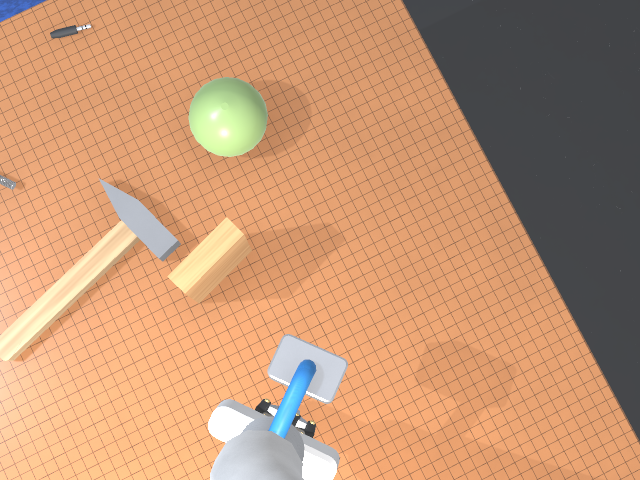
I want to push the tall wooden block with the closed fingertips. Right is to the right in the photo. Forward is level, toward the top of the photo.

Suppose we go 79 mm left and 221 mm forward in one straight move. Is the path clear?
No.
